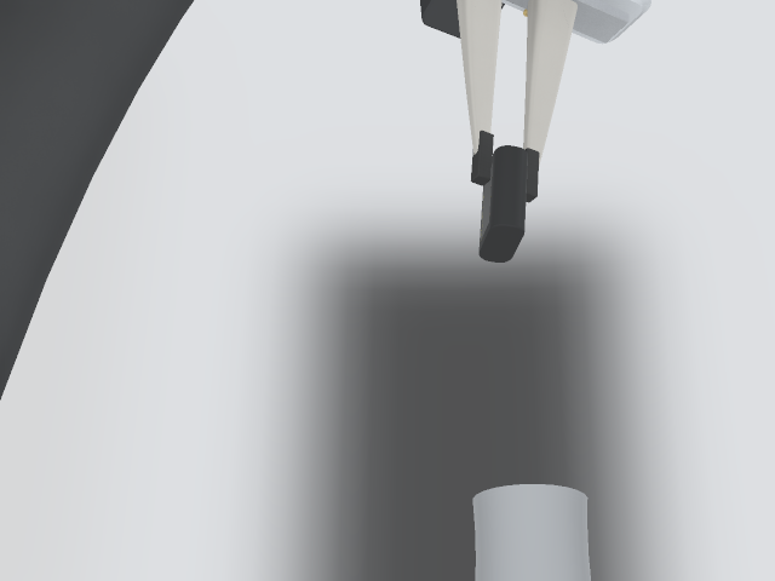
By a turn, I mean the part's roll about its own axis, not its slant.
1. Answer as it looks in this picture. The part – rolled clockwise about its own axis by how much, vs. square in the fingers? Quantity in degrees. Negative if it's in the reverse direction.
-18
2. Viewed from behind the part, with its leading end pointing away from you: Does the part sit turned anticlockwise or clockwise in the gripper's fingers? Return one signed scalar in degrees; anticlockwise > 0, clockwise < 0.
-18
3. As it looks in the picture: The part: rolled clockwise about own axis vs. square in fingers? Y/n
No
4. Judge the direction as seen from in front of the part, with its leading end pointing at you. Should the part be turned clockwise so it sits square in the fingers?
Yes
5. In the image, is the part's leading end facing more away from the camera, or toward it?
Toward
